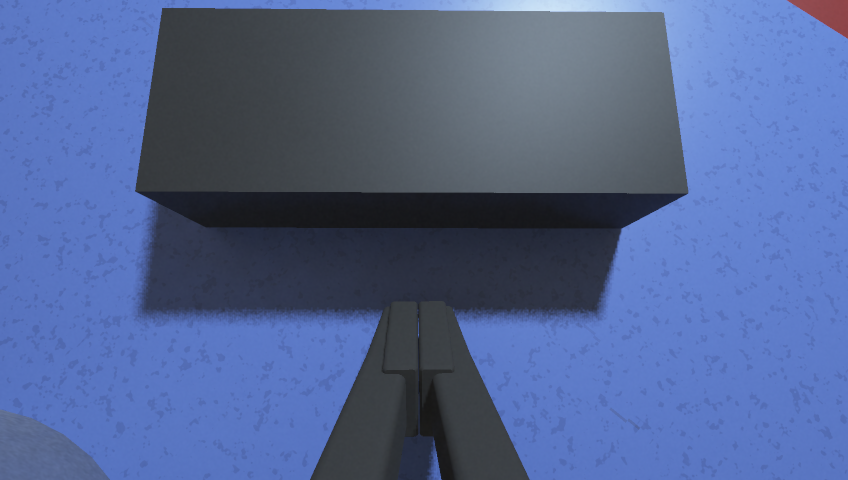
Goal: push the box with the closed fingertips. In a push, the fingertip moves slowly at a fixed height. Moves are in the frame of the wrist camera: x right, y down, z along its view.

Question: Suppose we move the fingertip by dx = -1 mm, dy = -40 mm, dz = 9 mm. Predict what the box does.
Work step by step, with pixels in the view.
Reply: The push goes from (418, 330) to (416, 168).
In the view, it goes mostly up.
The center of mass is at (415, 129). Projected to the push's height, it's at (415, 145).
The push's line passes through the center of mass.
Pushing up, through the center of mass, slides it with almost no turn.
Answer: It slides along with almost no turn.

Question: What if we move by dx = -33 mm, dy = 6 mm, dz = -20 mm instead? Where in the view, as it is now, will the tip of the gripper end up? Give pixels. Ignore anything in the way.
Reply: (248, 381)

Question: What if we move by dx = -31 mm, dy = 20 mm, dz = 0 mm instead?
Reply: (287, 412)
